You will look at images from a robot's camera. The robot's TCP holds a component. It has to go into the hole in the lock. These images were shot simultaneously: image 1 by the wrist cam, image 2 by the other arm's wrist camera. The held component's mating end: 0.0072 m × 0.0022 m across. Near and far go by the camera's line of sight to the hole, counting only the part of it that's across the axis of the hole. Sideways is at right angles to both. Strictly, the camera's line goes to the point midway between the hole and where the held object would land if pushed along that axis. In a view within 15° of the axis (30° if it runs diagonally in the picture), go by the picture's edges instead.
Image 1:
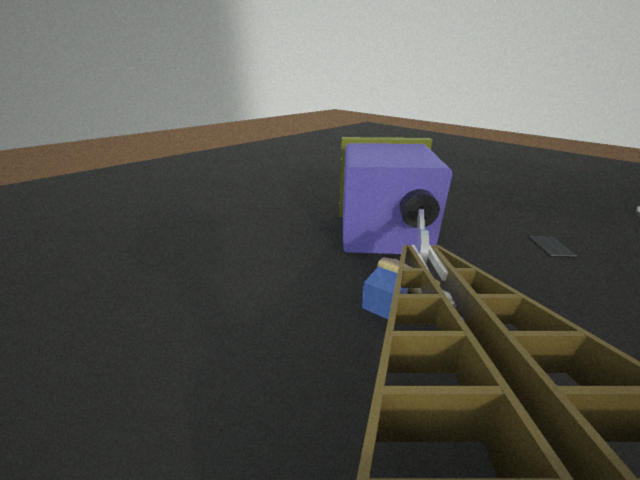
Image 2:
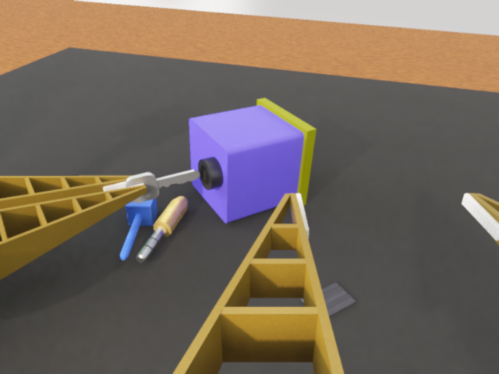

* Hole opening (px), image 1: x=420, y=211
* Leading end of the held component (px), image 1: x=420, y=212
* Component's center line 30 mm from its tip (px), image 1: x=421, y=244
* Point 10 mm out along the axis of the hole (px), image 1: x=424, y=219
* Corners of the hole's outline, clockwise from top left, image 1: x=419, y=205, x=423, y=205, x=421, y=217, x=417, y=217
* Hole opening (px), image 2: x=204, y=174
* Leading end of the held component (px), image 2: x=199, y=173
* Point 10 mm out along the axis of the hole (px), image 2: x=190, y=178
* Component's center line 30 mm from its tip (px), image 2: x=153, y=185
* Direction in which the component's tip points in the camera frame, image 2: [0.94, -0.25, 0.24]
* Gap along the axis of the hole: 3.3 mm
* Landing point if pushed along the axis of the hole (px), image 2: x=204, y=172
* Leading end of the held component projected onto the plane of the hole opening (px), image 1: x=419, y=209

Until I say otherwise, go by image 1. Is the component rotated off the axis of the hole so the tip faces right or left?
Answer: Right

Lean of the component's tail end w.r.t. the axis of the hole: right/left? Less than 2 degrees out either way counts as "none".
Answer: Left

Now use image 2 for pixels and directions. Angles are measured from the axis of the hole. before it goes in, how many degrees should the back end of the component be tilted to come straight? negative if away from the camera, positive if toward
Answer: +13°
